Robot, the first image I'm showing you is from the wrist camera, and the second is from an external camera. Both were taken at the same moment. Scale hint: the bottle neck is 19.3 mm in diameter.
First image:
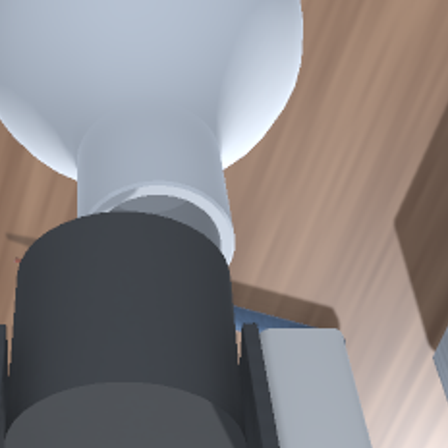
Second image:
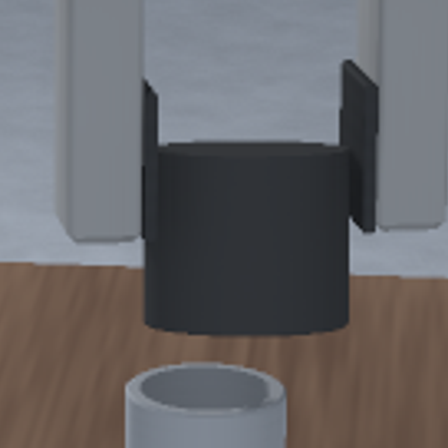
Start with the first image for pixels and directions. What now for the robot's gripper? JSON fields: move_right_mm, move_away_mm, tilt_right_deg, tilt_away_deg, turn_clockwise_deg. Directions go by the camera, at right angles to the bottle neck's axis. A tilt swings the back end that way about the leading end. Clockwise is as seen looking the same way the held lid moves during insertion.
{"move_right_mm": 4.1, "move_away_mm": 2.9, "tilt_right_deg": 2, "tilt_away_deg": -11, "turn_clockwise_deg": 0}
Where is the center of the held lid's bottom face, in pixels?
(123, 280)
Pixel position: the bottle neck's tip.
(155, 247)
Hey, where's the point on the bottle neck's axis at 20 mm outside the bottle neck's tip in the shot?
(166, 373)
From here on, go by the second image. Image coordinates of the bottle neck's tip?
(205, 388)
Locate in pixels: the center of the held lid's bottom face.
(246, 324)
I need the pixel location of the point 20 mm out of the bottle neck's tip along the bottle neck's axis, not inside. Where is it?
(207, 227)
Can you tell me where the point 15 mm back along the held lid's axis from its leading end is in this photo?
(245, 197)
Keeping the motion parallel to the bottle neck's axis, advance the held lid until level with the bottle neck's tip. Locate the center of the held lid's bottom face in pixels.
(244, 393)
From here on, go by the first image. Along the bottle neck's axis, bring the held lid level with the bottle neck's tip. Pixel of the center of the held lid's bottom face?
(121, 230)
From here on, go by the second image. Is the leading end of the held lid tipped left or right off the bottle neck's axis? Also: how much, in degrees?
1° right
